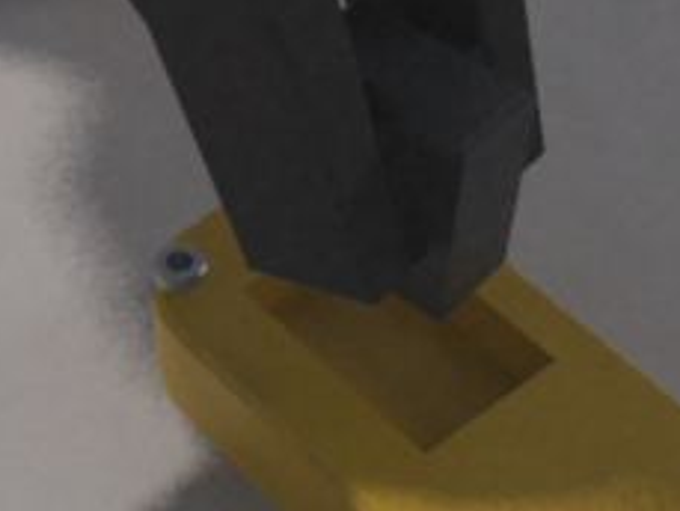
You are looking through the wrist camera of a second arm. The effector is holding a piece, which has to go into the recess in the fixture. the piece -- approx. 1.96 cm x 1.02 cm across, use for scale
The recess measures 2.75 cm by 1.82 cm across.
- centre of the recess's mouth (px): (397, 324)
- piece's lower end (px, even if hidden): (391, 248)
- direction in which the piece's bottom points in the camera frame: [-0.01, 0.54, 0.84]
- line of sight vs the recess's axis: 40.9°
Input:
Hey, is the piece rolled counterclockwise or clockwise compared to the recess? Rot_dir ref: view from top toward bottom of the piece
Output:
counterclockwise
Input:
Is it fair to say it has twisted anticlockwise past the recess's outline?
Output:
Yes
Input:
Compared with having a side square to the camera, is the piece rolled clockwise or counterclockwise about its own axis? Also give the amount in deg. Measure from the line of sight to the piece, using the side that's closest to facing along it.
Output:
34.1° clockwise
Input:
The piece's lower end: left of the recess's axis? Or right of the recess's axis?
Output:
left
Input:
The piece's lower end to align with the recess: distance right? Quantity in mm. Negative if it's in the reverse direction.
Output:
+1
